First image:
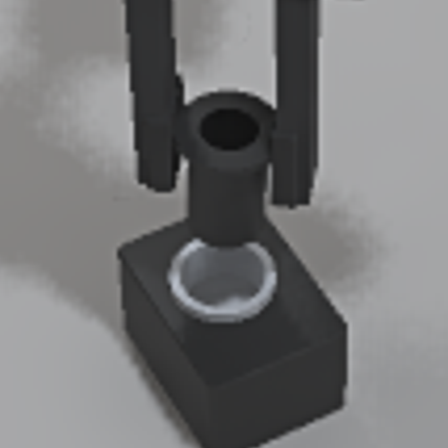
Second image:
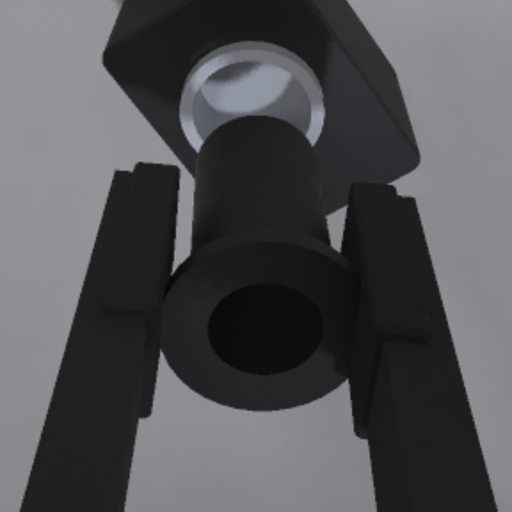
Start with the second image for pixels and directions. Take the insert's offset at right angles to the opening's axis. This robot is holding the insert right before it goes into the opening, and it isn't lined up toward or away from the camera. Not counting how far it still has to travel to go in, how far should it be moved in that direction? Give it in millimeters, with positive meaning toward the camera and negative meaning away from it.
-1.9 mm

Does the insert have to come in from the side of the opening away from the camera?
No

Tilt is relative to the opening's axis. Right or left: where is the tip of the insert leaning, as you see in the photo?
left

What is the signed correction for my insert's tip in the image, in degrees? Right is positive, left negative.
3°

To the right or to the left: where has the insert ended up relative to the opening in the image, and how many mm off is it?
To the right, 0.9 mm
